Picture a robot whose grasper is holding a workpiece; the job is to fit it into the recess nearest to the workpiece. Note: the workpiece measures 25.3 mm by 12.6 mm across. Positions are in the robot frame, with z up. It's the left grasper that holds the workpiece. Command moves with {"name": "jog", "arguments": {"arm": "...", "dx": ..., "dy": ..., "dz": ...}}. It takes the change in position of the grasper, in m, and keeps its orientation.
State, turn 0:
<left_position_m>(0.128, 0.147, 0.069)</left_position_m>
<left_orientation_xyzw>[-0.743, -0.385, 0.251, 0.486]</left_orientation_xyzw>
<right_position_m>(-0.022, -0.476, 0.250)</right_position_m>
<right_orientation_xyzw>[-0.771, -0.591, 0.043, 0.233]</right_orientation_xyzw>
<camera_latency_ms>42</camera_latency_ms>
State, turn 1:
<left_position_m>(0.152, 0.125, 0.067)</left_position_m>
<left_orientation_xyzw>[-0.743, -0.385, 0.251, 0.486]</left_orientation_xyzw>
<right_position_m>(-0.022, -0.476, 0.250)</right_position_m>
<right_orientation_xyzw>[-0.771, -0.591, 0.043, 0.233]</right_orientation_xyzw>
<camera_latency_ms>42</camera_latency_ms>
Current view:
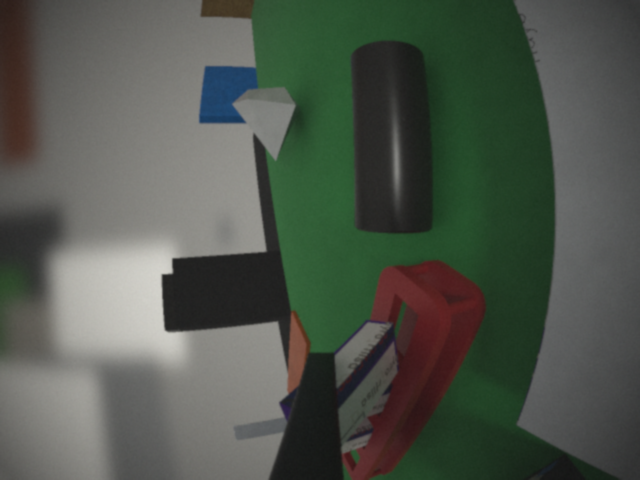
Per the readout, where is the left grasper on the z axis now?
0.067 m
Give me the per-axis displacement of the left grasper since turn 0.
(0.024, -0.022, -0.002)
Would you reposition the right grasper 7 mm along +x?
{"name": "jog", "arguments": {"arm": "right", "dx": 0.007, "dy": 0.000, "dz": 0.000}}
